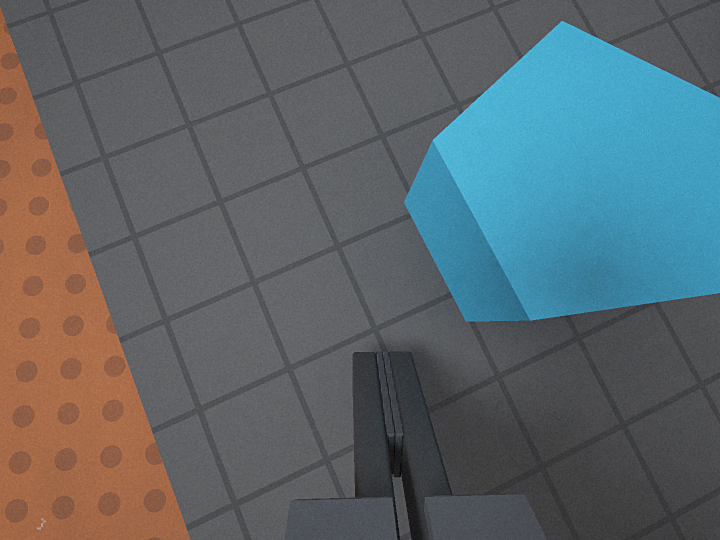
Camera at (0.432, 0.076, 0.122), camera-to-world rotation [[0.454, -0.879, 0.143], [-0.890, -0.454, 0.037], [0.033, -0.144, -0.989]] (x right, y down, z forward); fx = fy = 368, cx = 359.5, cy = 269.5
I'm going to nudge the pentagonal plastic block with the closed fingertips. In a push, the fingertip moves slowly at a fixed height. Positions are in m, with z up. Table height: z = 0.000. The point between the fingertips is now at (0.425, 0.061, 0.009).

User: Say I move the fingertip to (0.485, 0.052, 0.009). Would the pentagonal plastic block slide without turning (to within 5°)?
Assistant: No.

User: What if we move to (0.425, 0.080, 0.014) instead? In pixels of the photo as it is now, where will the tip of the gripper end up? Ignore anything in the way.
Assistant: (325, 341)

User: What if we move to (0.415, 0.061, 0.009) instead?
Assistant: (366, 400)
